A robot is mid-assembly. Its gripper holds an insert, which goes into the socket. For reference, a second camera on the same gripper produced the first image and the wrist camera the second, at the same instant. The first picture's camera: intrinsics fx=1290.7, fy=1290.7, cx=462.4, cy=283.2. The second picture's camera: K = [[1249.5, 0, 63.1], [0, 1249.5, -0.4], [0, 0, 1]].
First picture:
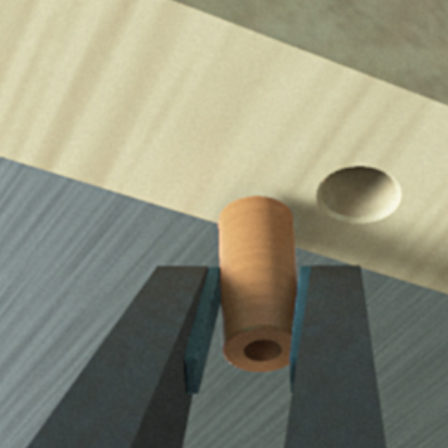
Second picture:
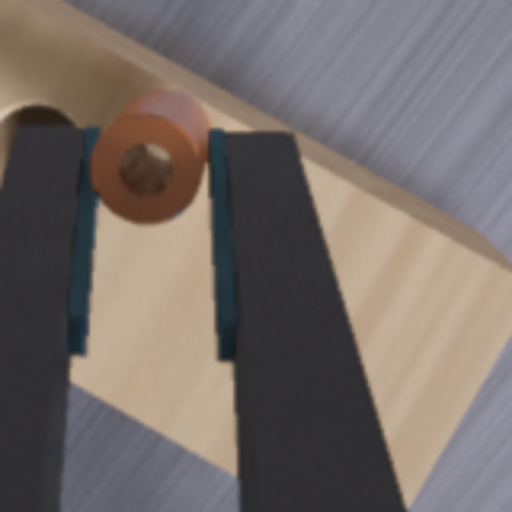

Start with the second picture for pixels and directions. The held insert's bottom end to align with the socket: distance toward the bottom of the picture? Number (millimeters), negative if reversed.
2.4

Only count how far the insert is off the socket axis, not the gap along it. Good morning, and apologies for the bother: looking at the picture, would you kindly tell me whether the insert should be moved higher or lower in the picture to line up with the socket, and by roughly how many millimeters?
Lower, by 2.4 mm

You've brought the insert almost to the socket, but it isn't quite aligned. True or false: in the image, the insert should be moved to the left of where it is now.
True

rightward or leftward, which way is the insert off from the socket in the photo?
rightward

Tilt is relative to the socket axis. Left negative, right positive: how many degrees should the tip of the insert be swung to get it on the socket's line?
-3°
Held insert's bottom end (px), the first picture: (256,220)
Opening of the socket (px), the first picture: (358,195)
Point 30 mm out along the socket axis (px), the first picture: (365,378)
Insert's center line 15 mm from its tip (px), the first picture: (260,308)
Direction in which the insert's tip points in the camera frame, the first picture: [-0.13, -0.78, 0.61]
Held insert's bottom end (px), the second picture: (165,135)
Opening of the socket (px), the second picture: (35,153)
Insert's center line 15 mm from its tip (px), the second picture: (152,158)
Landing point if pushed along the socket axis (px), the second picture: (165,133)
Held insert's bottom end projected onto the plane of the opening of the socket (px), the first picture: (256,209)
